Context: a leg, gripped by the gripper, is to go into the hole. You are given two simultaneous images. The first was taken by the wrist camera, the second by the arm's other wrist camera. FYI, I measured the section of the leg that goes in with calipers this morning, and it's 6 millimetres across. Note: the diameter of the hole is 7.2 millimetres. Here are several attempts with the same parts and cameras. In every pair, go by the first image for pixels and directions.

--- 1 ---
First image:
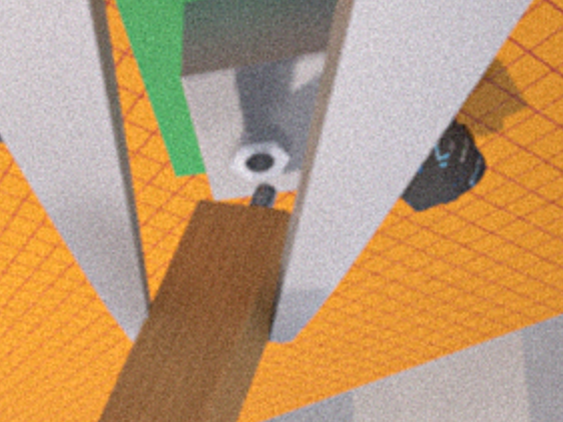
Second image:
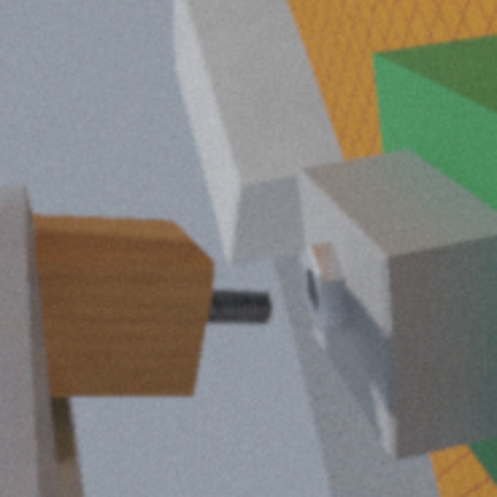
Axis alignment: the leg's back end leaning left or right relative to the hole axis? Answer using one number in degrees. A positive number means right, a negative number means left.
-18

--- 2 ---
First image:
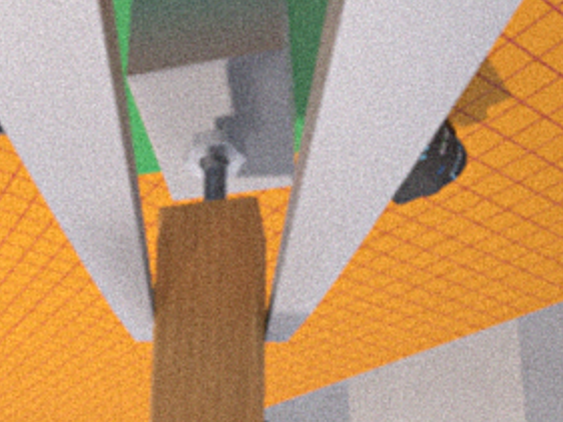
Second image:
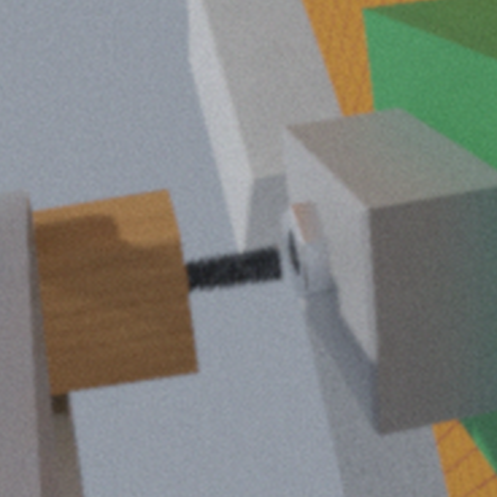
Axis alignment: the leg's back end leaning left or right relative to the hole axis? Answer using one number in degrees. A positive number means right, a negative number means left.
0

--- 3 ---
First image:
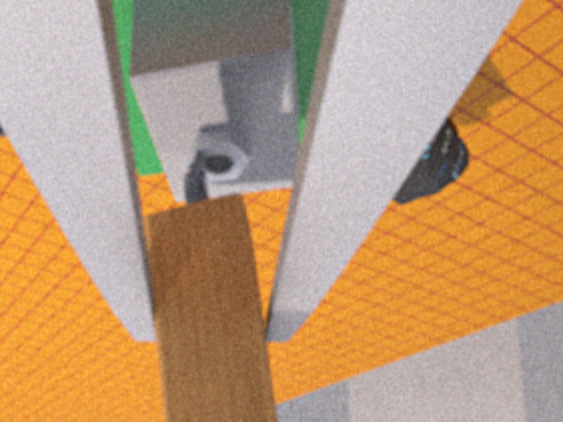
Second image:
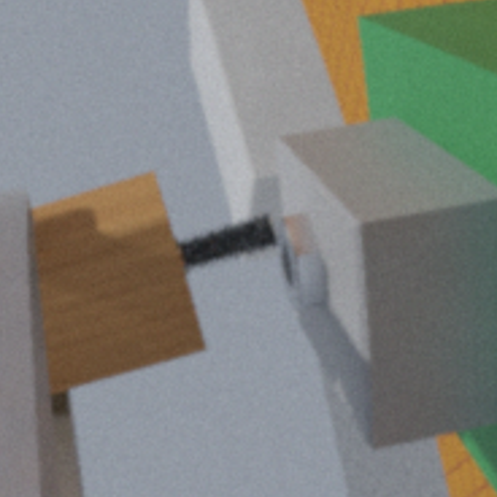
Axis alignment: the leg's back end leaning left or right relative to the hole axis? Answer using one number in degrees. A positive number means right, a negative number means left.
7

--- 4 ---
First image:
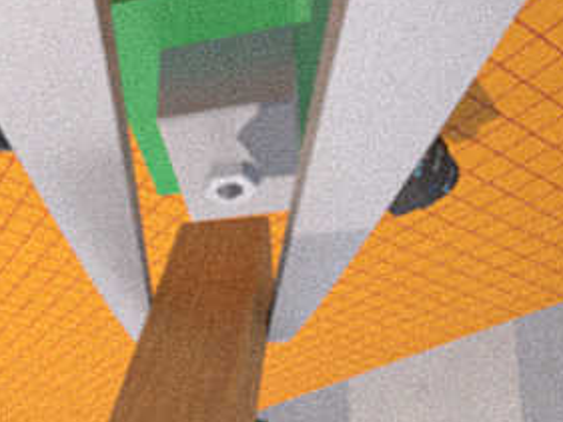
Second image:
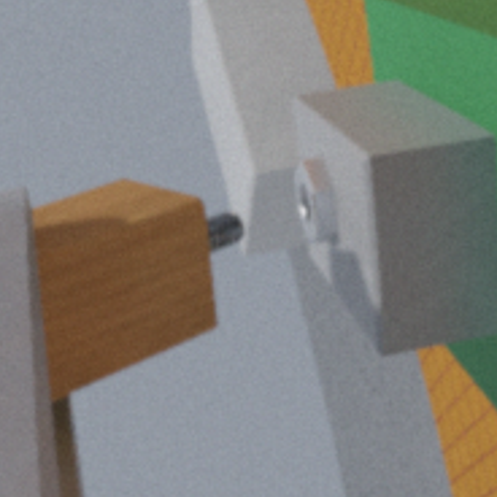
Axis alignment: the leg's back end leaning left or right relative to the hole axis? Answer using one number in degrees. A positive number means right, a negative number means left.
-6
